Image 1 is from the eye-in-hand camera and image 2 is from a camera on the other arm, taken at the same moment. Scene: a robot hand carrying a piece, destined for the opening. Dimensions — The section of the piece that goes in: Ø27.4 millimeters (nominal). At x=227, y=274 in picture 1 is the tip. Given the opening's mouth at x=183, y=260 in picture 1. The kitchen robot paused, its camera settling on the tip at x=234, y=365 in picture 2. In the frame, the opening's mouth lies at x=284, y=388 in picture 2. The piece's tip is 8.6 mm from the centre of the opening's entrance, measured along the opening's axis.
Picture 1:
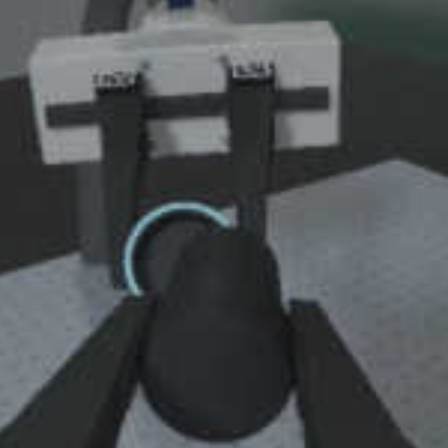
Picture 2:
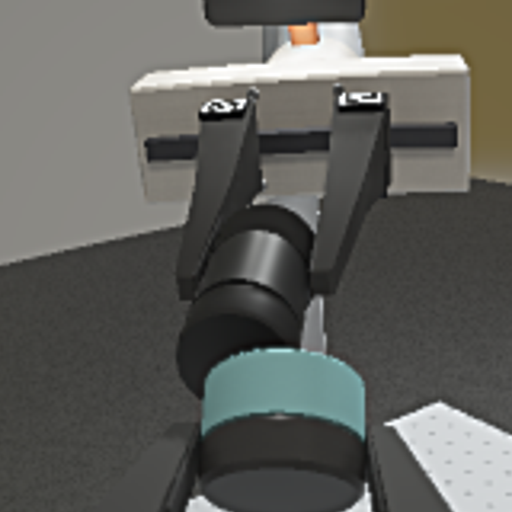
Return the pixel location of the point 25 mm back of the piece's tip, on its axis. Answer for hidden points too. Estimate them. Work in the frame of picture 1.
x=223, y=309
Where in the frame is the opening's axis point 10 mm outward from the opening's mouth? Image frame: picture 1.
x=181, y=253
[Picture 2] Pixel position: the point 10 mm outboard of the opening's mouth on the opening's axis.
x=286, y=346
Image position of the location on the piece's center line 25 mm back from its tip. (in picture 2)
x=250, y=310
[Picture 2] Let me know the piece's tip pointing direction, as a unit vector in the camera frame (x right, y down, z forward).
[-0.06, 0.51, -0.86]
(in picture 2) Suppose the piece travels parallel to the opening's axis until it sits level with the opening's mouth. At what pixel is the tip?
x=231, y=400
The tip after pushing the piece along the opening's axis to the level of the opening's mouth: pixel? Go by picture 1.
x=227, y=278
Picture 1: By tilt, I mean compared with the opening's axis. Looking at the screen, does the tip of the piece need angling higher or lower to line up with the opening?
Lower
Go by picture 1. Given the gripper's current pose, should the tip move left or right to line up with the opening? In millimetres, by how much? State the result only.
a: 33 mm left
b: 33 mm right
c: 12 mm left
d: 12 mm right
c
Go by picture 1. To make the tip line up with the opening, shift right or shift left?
Left
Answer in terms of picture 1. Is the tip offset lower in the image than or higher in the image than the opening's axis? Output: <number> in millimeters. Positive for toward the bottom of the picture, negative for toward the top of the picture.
5
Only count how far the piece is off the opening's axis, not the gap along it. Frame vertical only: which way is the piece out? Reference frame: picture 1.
Toward the bottom
